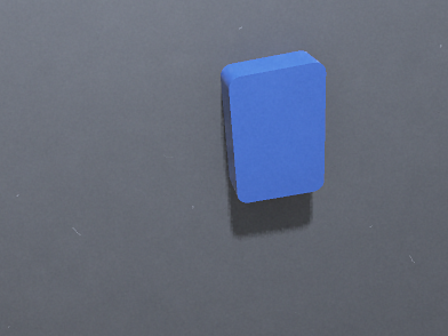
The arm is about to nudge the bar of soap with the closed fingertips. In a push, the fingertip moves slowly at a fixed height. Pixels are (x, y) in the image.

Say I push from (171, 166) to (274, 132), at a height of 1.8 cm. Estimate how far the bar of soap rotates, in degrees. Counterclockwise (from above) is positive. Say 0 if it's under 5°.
0

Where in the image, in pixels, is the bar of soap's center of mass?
(273, 129)

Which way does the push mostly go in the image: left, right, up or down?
right
